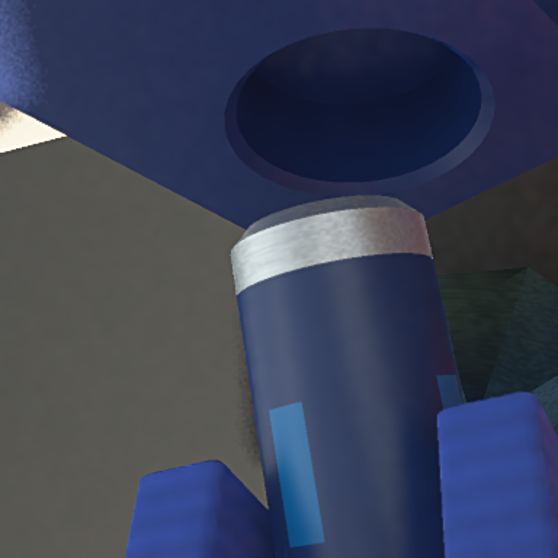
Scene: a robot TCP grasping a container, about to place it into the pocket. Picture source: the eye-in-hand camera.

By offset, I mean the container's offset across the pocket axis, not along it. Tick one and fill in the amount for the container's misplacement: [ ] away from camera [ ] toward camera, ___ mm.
Away from camera, 7 mm
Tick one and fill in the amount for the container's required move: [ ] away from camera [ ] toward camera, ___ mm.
Toward camera, 7 mm
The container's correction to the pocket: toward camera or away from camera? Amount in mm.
Toward camera, 7 mm.
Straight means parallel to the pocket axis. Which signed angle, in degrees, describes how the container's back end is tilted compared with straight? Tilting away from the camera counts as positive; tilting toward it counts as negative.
+18.2°
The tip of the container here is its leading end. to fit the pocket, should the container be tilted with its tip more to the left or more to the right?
right
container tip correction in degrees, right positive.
6.4
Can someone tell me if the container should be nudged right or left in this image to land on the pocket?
It should be nudged right.
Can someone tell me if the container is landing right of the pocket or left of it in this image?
It's landing left of it.
